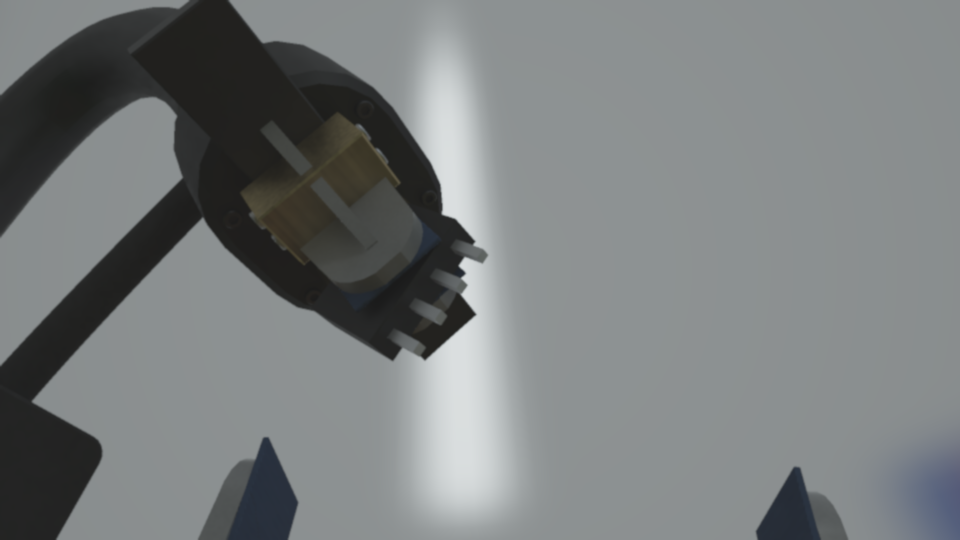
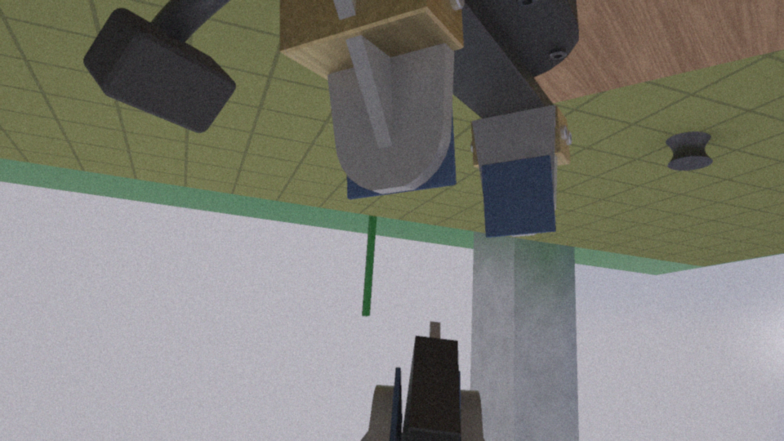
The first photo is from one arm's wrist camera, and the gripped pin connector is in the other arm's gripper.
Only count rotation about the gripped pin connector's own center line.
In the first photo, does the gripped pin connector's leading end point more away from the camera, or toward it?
Toward
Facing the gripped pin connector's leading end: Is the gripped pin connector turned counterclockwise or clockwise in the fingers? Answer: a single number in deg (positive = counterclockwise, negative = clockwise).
5.1
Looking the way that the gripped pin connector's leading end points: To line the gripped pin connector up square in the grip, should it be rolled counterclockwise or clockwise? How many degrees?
5.1 degrees counterclockwise
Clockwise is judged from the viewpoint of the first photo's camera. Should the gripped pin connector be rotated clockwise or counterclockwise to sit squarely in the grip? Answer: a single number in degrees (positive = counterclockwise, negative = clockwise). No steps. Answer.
-5.1
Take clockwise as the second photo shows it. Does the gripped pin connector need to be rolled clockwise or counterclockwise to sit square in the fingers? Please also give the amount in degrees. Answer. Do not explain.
5.1 degrees counterclockwise
